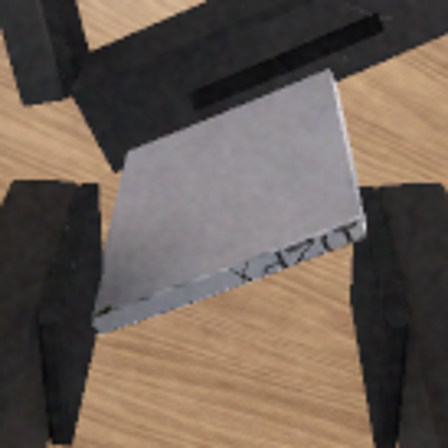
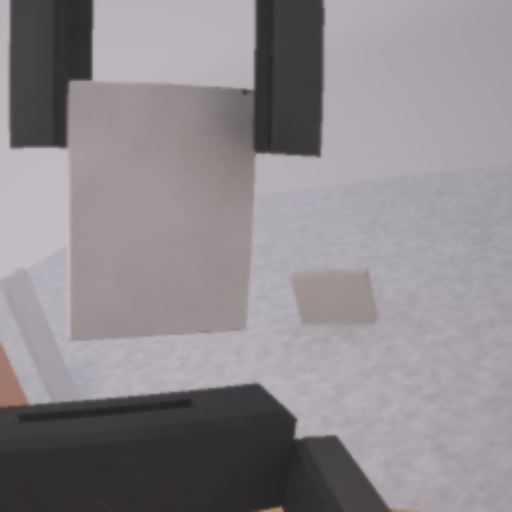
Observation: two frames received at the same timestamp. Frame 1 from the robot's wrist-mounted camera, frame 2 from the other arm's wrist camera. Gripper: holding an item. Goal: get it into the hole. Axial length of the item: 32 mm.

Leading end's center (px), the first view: [230, 118]
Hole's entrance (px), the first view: [285, 62]
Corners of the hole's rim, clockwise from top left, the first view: [186, 93], [377, 12], [385, 30], [195, 111]
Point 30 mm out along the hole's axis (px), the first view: [297, 175]
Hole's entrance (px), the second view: [108, 411]
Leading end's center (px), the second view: [159, 333]
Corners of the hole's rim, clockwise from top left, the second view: [17, 414], [190, 398], [196, 406], [19, 423]
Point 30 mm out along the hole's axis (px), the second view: [110, 186]
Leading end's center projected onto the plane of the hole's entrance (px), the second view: [157, 407]
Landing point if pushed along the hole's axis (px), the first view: [231, 83]

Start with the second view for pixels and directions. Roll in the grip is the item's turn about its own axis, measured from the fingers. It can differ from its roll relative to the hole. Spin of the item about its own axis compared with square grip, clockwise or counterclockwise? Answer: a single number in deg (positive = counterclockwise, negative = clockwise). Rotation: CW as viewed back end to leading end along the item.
+25

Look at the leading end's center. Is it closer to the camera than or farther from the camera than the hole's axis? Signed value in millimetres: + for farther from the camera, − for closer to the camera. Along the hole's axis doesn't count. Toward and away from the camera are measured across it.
+1.6

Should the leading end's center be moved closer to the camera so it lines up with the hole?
Yes

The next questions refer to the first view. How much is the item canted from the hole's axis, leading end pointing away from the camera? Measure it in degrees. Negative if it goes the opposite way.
-1
